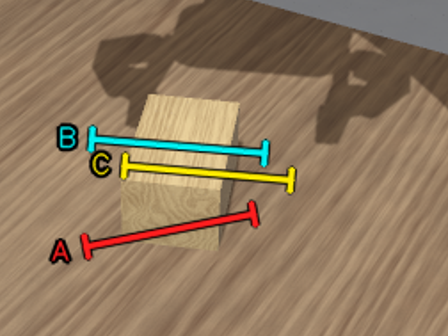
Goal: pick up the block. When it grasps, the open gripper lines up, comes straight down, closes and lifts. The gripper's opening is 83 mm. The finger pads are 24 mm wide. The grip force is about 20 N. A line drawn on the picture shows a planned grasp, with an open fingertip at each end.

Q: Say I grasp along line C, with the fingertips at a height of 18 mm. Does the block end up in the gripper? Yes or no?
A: Yes
